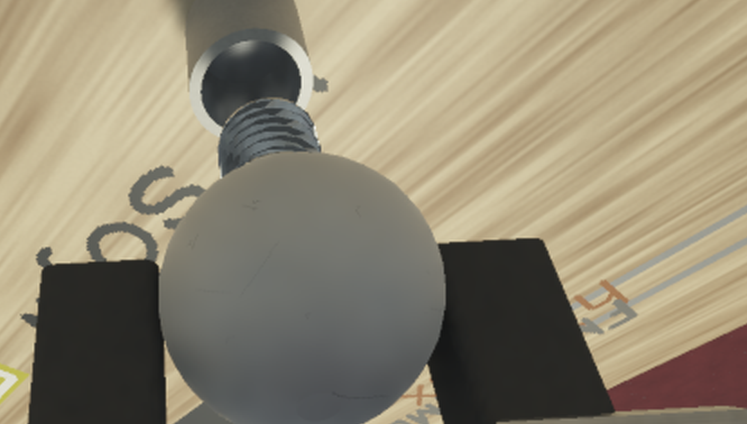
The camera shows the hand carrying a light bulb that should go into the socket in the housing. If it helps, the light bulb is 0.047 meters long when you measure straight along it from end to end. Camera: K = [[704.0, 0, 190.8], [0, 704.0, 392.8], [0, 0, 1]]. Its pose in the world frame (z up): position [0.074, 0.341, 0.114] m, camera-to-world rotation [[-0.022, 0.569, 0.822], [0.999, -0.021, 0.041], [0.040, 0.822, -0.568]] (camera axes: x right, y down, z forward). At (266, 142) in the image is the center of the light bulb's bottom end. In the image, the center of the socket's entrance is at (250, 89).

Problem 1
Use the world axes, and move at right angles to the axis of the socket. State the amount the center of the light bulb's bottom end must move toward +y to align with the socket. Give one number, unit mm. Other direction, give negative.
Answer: -0.9
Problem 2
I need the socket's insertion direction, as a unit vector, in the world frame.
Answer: [0.00, 0.00, -1.00]
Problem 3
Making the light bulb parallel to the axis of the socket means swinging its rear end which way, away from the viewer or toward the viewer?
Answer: away
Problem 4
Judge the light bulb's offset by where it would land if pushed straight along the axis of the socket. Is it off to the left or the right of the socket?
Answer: right
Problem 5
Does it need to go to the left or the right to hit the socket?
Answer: left
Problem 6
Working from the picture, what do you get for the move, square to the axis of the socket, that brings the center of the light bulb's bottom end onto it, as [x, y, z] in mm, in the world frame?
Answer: [0.3, -0.9, 0.0]
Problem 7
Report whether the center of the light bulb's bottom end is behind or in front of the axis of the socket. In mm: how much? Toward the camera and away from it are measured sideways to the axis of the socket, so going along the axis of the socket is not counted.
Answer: in front, 0.1 mm
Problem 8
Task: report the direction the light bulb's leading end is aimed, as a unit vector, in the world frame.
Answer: [0.09, 0.00, -1.00]
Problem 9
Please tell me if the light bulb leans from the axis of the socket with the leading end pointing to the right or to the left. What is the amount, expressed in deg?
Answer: left, 1°
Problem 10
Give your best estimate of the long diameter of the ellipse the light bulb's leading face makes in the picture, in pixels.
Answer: 98 px
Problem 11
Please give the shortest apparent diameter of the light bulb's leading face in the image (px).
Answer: 85 px
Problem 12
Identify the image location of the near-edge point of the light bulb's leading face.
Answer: (259, 97)
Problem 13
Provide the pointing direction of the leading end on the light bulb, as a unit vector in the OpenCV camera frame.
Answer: [-0.04, -0.77, 0.64]
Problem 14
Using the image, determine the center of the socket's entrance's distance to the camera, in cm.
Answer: 11.6 cm
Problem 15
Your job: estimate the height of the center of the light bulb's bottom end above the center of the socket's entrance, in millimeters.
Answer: 13.3 mm
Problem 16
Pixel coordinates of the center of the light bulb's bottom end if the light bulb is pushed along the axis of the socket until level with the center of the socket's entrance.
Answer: (257, 87)
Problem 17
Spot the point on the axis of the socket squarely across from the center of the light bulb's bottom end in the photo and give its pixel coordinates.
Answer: (259, 144)
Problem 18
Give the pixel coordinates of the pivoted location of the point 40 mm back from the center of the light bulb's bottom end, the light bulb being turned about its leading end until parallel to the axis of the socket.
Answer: (303, 373)
